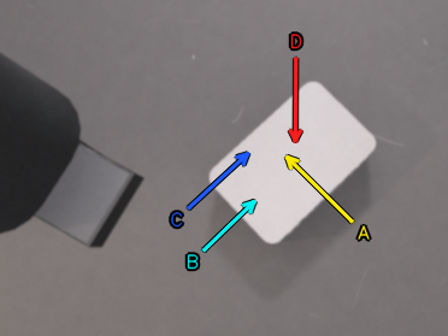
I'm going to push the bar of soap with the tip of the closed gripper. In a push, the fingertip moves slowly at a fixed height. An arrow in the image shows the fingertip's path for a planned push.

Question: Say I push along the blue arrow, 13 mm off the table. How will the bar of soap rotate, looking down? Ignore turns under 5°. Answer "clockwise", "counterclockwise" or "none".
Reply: clockwise
